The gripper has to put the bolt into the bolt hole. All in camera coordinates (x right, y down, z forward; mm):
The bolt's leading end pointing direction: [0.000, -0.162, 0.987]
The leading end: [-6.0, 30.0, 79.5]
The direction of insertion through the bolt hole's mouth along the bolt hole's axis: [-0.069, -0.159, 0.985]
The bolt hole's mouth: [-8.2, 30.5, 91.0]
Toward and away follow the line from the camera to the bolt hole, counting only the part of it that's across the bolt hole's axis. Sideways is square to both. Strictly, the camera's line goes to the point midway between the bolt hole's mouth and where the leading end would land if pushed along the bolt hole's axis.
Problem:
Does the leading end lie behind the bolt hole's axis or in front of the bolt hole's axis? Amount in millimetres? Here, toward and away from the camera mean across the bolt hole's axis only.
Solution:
2.4 mm in front
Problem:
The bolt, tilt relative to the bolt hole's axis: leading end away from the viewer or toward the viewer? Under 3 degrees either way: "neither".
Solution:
neither
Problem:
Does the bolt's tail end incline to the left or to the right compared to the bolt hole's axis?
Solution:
left
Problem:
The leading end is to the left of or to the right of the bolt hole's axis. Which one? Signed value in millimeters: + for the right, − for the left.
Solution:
1.4
